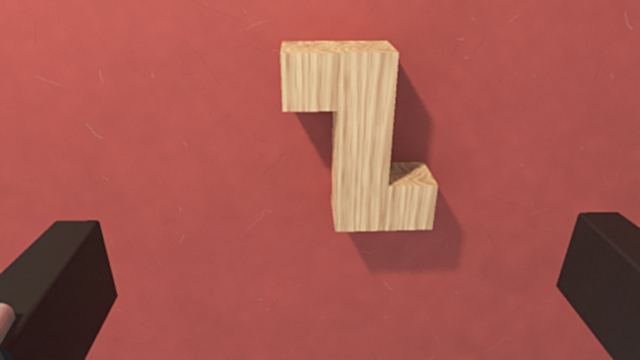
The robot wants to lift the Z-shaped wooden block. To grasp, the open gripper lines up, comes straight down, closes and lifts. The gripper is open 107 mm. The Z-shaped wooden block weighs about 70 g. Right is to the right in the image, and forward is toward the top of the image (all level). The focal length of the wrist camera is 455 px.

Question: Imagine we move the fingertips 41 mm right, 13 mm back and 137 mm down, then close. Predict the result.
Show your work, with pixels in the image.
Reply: Open fingertips: (294, 115) and (499, 114)
Their height above the table: 13 mm
Way in: a finger hits the Z-shaped wooden block at (293, 105).
Answer: A finger hits the Z-shaped wooden block on the way in.

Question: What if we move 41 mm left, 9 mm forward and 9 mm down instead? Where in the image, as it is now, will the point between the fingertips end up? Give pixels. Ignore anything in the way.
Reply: (169, 205)

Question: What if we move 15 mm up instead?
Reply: (349, 299)
